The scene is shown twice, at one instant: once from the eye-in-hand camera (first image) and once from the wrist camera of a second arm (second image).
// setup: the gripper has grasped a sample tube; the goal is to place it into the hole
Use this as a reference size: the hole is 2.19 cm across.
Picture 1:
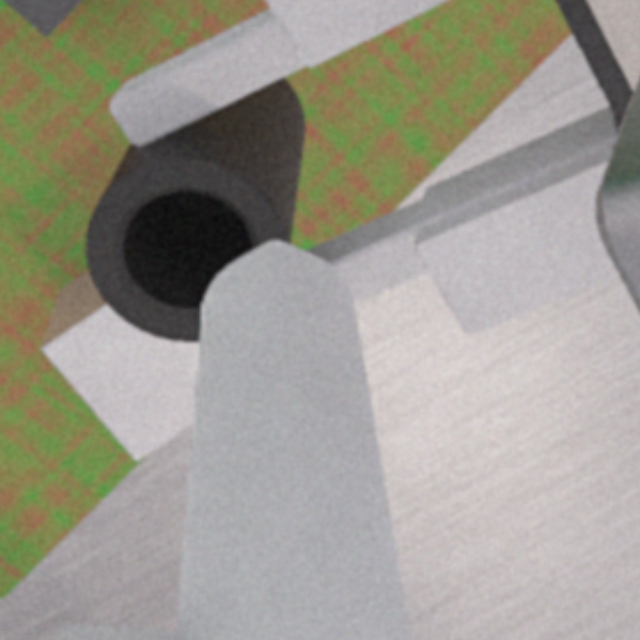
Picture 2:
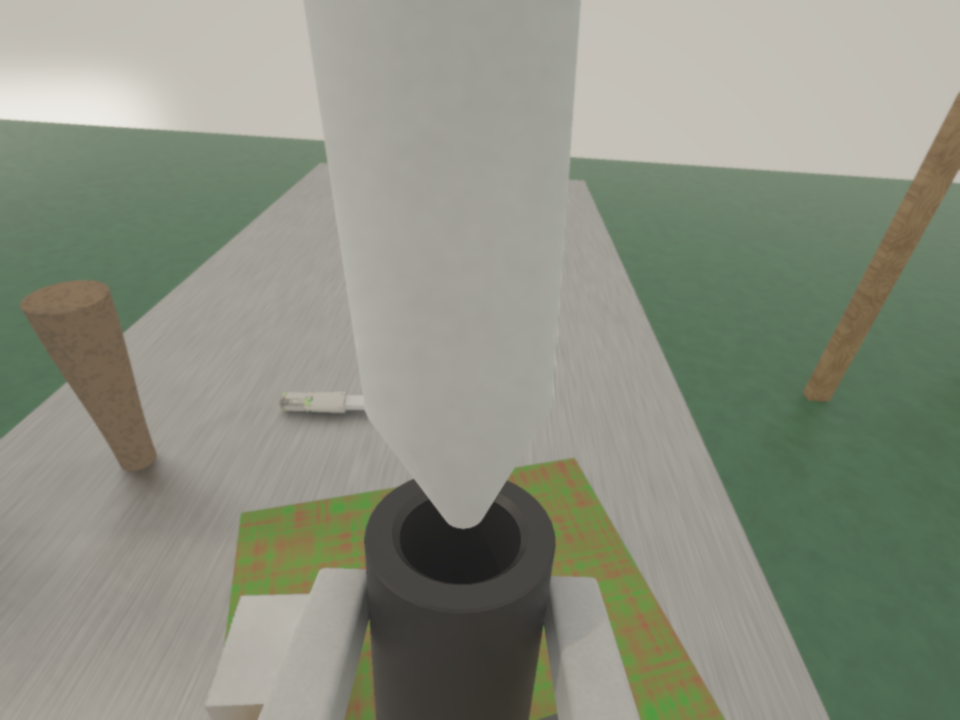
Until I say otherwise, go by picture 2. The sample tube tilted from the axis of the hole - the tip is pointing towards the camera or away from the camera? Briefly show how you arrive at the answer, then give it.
If it were straight, the sample tube would be seen about 47° from end-on
It's seen about 44° from end-on
Its back end leans 47 - 44 = 3° towards the camera, so its tip points away from the camera
Answer: away

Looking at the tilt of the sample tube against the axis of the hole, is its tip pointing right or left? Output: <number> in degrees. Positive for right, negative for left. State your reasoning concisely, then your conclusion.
Tip at x=464, y=512
50 mm back along its center line: x=446, y=65
If it were straight, that would be at x=484, y=67
The difference has a component of 37.5 px left
At about 12.03 px/mm, that's 37.5 / 12.03 = 3.1 mm
Its back end leans asin(3.1 / 50) = 4° that way, so its tip points right
Answer: 4

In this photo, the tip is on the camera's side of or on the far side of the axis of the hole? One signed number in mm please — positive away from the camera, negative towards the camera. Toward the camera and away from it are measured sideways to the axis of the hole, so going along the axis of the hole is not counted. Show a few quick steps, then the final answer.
Picture 2: tip at x=464, y=512, hole at x=460, y=528
Picture 1: tip at x=275, y=256, hole at x=186, y=254
Let g be the gap along the axis, d the offset away from picture 2's camera, and s the offset to the right in picture 2
s ≈ 0.4 mm
In picture 2 it looks 2.0 mm out along the axis: 0.72 g + 0.7 d = 2.0
In picture 1 it looks 12.6 mm across the axis (right is positive): -0.67 d - 0.74 s = 12.6
Solving: g = 21.5 mm, d = -19.2 mm
Answer: -19.2
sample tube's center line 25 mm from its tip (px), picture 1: x=279, y=342
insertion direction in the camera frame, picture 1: [-0.02, -0.31, 0.95]
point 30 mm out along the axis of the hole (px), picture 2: x=467, y=382
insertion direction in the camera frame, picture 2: [-0.05, 0.90, 0.44]
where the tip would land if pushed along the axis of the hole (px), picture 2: x=458, y=624
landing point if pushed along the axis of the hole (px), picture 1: x=284, y=201
